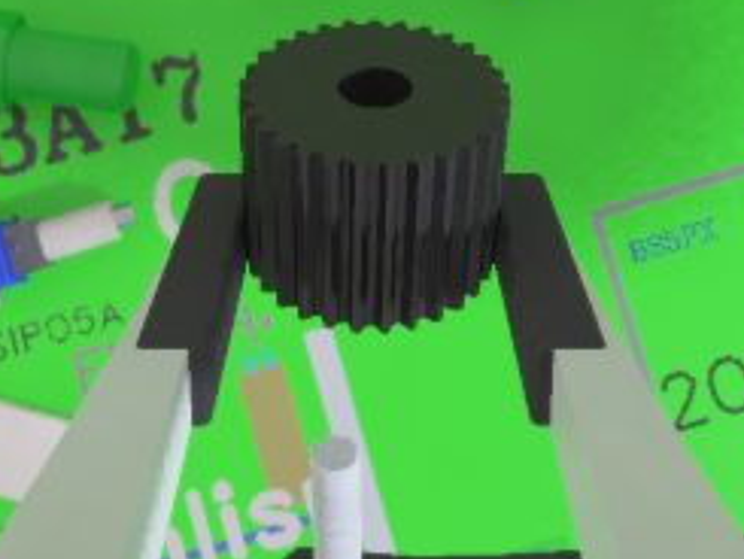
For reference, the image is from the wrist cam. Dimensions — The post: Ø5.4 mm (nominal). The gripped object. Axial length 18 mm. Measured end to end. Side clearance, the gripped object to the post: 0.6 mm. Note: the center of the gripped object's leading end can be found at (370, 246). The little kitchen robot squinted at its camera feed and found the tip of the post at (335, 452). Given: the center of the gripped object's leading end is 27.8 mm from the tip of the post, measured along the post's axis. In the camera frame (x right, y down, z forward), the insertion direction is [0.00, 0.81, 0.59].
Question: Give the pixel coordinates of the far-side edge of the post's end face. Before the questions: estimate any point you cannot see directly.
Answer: (335, 433)
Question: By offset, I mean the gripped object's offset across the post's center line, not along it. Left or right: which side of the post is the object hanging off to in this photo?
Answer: right
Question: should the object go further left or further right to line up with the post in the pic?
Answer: further left
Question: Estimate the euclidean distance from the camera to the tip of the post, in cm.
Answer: 14.1 cm
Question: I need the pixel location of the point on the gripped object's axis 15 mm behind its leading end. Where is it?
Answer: (374, 118)
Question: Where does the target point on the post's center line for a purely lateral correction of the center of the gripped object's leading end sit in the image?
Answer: (330, 263)
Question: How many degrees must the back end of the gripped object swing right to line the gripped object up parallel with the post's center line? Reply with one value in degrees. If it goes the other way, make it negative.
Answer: -1
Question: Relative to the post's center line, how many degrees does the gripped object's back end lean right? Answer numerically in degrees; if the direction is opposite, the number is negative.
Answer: 1
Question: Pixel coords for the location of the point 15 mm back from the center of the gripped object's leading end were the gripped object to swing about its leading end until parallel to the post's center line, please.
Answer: (370, 121)
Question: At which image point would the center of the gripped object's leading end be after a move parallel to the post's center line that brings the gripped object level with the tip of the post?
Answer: (370, 435)
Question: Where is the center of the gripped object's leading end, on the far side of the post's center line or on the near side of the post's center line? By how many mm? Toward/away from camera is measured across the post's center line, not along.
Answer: far side, 2.4 mm
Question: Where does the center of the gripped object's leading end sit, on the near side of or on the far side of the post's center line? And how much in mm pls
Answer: far side, 2.4 mm
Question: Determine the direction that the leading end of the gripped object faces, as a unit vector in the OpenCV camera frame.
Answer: [-0.02, 0.83, 0.56]
